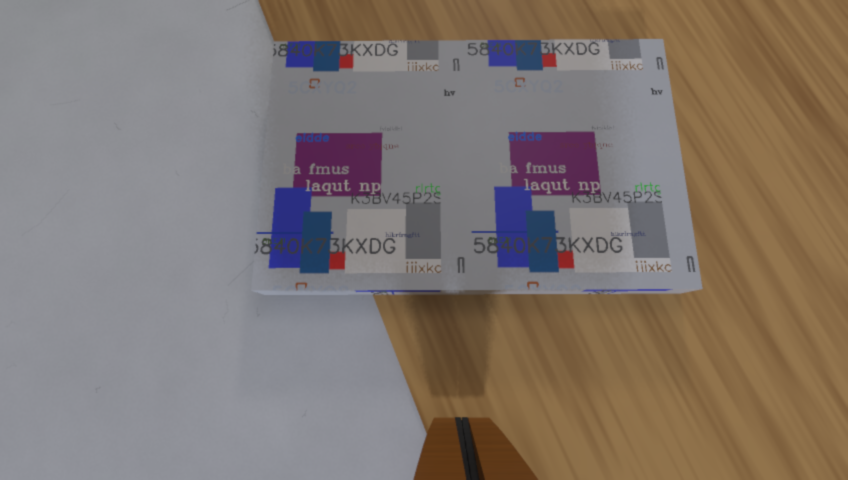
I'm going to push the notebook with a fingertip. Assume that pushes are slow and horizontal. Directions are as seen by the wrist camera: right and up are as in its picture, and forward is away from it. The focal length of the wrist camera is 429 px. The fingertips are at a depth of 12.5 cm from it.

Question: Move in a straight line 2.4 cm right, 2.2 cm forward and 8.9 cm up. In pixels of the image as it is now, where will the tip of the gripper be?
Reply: [525, 136]

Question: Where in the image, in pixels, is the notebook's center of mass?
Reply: [470, 163]

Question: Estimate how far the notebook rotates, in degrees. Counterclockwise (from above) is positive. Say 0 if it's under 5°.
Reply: 17

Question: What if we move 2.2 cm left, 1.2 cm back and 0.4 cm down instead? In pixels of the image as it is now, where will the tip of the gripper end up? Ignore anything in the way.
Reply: [380, 459]
